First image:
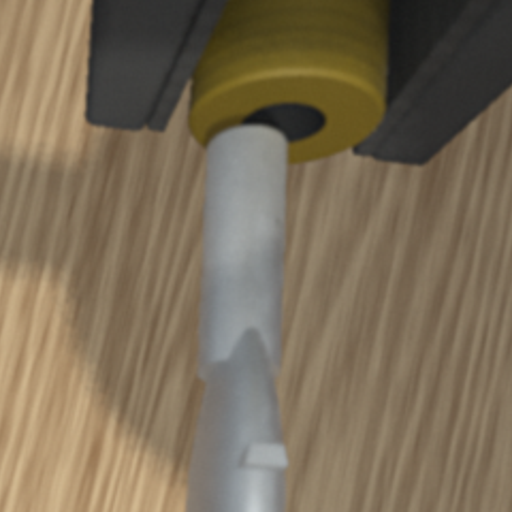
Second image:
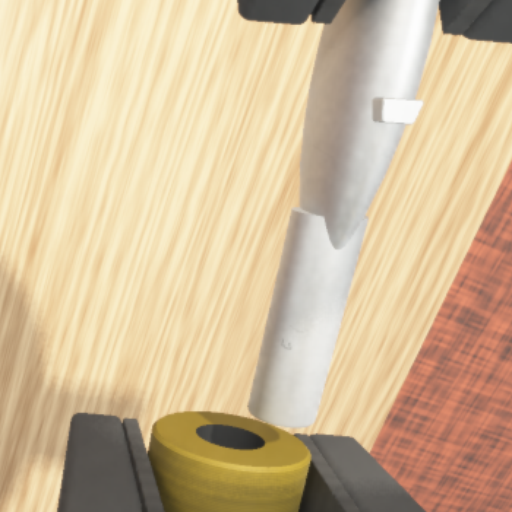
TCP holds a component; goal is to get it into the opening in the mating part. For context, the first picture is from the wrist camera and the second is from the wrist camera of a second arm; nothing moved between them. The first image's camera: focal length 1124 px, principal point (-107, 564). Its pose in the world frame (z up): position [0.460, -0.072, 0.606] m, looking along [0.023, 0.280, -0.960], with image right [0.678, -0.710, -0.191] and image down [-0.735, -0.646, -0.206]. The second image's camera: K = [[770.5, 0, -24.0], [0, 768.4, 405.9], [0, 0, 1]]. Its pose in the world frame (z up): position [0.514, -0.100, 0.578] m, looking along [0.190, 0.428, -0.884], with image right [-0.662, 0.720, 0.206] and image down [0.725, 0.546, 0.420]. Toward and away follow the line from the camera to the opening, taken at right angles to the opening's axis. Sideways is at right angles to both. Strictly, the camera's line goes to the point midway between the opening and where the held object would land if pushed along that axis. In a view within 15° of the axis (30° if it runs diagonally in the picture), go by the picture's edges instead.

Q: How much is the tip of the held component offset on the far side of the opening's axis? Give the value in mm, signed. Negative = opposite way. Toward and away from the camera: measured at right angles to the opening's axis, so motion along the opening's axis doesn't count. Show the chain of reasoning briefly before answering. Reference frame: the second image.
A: The second image: leading end at (280, 415), opening at (230, 436)
The first image: leading end at (246, 146), opening at (283, 123)
Let g be the gap along the axis, d the offset away from the second image's camera, and s the offset to the right in the second image
s ≈ 4.4 mm
In the second image it looks 3.2 mm out along the axis: 0.94 g + 0.33 d - 0.01 s = 3.2
In the first image it looks -2.9 mm across the axis (right is positive): -0.65 d - 0.76 s = -2.9
Solving: g = 3.7 mm, d = -0.7 mm
=> -0.7

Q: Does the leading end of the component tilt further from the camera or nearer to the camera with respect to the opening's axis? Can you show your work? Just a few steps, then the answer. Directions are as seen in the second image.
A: If it were straight, the component would be seen about 73° from end-on
It's seen about 70° from end-on
Its back end leans 73 - 70 = 3° nearer to the camera, so its leading end points further from the camera
=> Further

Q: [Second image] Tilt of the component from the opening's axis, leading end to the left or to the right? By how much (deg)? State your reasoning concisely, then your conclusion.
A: Leading end at (280, 415)
30 mm back along its center line: (356, 101)
If it were straight, that would be at (350, 101)
The difference has a component of 5.3 px to the right
At about 12.34 px/mm, that's 5.3 / 12.34 = 0.4 mm
Its back end leans asin(0.4 / 30) = 1° that way, so its leading end points to the left
=> 1° left

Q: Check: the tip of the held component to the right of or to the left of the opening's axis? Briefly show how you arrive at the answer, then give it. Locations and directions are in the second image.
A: Leading end at (280, 415), opening at (230, 436)
Gap along the axis ≈ 3.6 mm
Pushed straight in, it lands at (273, 447)
Its miss has a component of 44.3 px to the right
Scale that way ≈ 10.09 px/mm
Offset = 44.3 / 10.09 = 4.4 mm
=> Right

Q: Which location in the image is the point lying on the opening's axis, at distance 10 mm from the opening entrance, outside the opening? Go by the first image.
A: (276, 232)

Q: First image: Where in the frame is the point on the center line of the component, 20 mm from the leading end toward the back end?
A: (238, 368)

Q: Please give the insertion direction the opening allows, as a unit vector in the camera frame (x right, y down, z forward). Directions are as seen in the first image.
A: [0.10, -0.99, 0.11]

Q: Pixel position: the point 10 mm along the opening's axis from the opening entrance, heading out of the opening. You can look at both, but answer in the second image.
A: (248, 346)

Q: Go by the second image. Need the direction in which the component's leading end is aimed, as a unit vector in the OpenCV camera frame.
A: [-0.07, 0.92, 0.39]

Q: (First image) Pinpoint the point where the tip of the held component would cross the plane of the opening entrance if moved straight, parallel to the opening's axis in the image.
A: (249, 105)
